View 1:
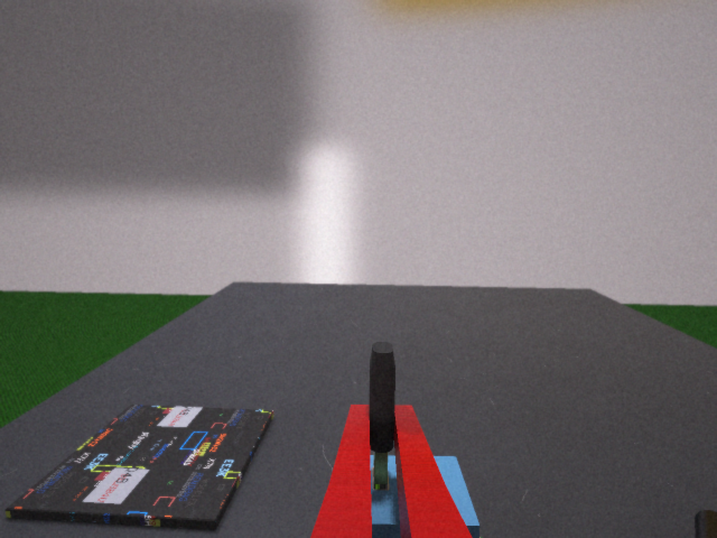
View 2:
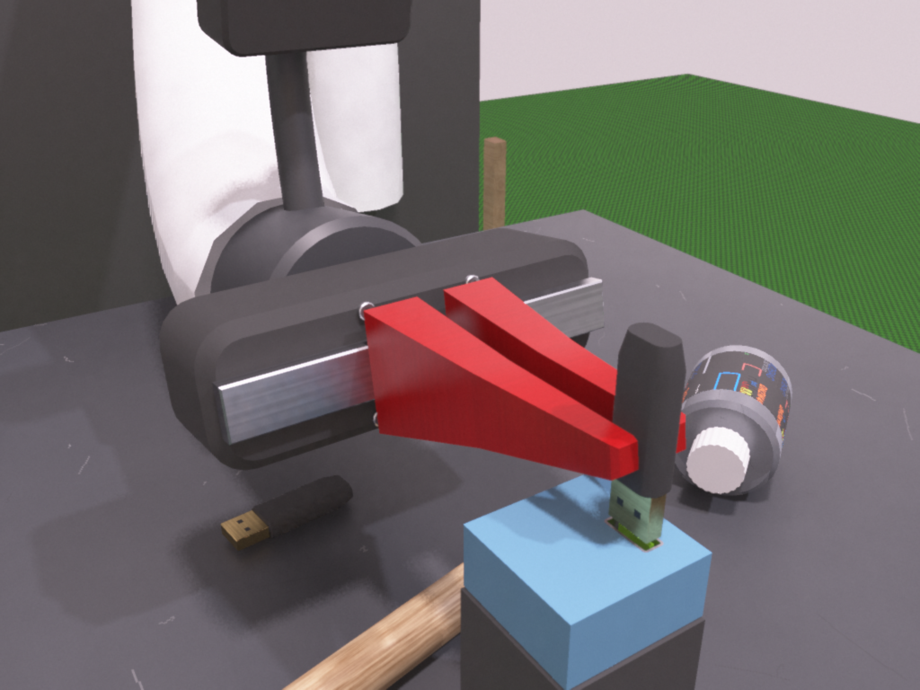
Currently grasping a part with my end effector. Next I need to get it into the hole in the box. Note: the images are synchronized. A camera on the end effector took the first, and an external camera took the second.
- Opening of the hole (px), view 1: (380, 478)
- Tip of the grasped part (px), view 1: (380, 473)
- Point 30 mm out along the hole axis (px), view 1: (381, 397)
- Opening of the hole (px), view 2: (633, 532)
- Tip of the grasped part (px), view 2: (634, 525)
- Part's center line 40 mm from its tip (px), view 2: (651, 361)
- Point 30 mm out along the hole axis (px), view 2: (645, 412)
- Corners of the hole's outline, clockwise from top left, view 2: (606, 521), (622, 513), (661, 543), (645, 551)
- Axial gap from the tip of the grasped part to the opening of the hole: 1.6 mm
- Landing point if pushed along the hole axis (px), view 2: (633, 531)
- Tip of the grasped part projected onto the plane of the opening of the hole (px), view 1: (379, 478)

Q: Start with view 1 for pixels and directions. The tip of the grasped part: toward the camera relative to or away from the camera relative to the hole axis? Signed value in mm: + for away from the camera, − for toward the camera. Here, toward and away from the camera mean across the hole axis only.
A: 0.0

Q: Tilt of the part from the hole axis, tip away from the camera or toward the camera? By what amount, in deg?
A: 0°

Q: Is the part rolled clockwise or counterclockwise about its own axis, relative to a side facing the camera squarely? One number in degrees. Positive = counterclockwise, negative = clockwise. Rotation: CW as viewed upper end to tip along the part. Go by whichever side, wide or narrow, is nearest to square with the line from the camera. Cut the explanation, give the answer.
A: 3
